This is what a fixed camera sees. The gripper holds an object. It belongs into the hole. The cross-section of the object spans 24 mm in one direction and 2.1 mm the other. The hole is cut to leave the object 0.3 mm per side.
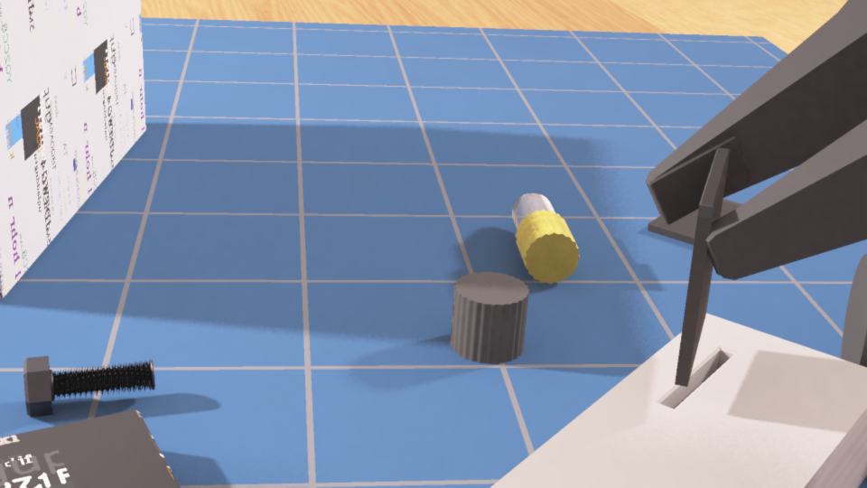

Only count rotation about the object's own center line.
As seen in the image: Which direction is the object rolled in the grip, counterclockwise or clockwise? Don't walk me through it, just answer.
Clockwise
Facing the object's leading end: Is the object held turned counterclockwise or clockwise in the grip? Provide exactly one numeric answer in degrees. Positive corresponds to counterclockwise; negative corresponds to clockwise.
30.8
